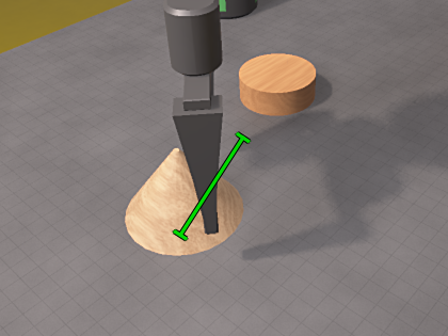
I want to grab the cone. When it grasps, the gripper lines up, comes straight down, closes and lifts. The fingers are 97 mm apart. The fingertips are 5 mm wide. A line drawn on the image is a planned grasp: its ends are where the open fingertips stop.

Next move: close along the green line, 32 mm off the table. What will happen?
The fingers miss it, and close on air.
